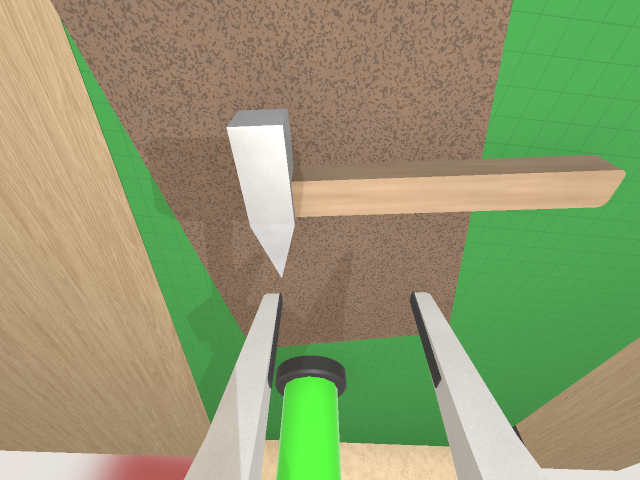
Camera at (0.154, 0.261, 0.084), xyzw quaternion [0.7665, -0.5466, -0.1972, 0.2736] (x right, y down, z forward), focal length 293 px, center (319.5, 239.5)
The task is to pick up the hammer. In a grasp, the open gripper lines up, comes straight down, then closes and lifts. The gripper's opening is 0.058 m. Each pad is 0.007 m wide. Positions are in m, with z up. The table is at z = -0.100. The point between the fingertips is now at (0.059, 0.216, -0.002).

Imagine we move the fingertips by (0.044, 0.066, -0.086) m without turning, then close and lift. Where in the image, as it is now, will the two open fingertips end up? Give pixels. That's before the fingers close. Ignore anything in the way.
(200, 96) and (307, 95)

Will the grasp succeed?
No

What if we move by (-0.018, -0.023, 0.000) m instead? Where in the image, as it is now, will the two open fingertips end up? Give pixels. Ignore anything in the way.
(318, 329) and (433, 328)

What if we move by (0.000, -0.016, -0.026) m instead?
(316, 265) and (426, 264)

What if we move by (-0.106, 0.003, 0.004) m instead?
(237, 400) and (325, 399)

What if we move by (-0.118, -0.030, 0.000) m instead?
(282, 407) and (363, 406)
